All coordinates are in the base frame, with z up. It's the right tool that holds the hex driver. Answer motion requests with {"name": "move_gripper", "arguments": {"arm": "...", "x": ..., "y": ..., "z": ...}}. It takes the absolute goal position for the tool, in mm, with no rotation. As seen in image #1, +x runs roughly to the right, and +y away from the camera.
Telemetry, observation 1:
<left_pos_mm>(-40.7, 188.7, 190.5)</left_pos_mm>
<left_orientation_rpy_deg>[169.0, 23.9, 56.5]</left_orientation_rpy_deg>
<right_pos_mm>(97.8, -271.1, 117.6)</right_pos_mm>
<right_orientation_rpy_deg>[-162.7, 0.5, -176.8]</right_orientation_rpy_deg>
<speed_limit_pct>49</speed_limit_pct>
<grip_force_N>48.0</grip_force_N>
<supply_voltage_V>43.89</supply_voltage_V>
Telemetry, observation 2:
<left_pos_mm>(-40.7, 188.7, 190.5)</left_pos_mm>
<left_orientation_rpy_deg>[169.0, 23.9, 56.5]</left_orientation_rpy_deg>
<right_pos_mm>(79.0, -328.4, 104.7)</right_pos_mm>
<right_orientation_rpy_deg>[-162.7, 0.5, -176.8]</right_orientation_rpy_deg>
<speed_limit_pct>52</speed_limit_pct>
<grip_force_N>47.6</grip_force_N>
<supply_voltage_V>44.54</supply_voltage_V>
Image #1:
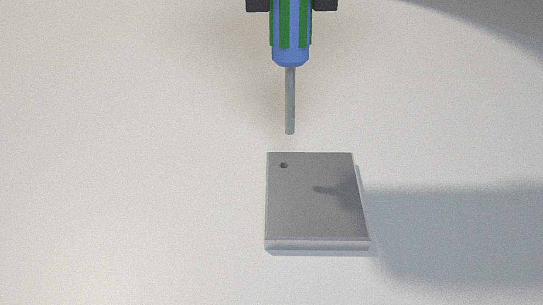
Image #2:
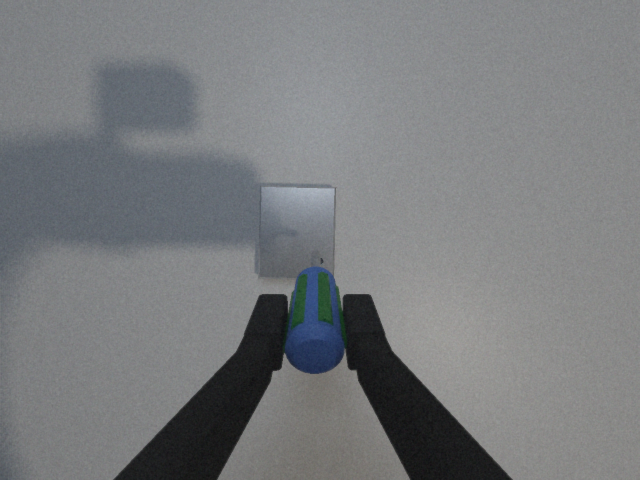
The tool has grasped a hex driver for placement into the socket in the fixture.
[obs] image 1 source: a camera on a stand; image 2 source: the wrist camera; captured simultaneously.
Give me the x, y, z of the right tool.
(79.0, -328.4, 104.7)

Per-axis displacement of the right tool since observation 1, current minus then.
(-18.8, -57.3, -12.9)

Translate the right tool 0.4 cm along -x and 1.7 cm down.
{"name": "move_gripper", "arguments": {"arm": "right", "x": 75.0, "y": -328.4, "z": 87.7}}

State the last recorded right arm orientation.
[-162.7, 0.5, -176.8]

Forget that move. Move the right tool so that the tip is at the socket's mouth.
{"name": "move_gripper", "arguments": {"arm": "right", "x": 76.3, "y": -321.1, "z": 72.7}}
